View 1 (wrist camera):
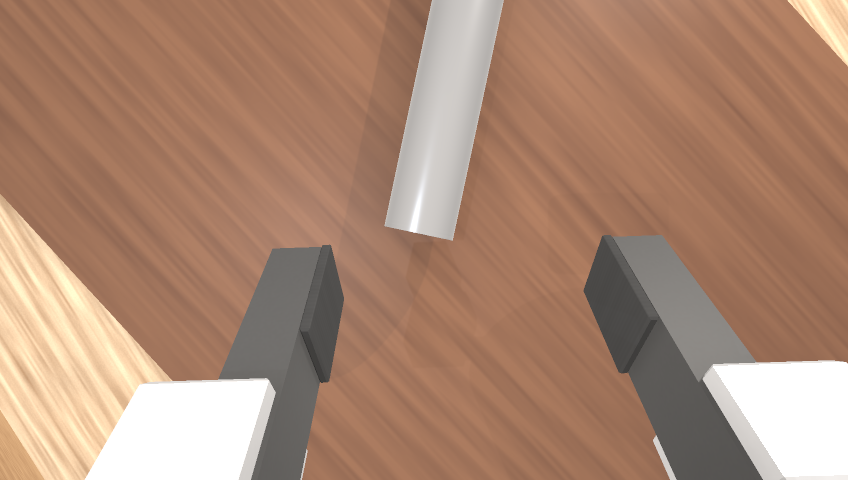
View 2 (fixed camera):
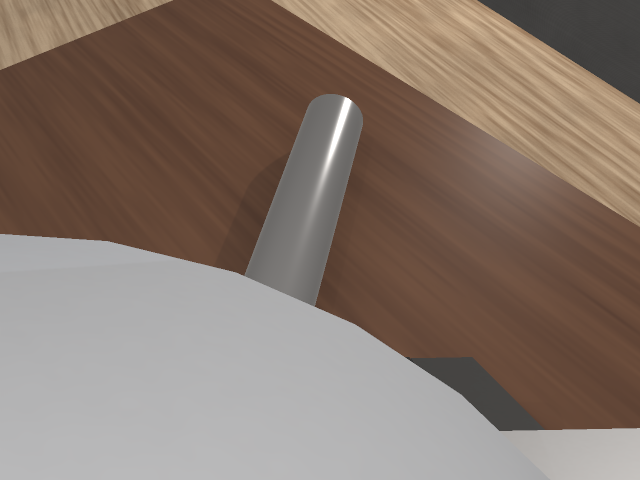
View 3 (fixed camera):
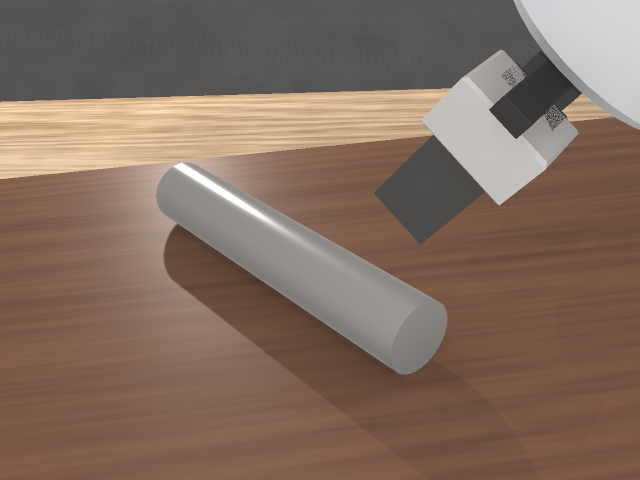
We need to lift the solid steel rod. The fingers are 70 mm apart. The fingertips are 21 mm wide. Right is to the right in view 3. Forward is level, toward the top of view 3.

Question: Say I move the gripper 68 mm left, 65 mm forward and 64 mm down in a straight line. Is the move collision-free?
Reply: Yes.
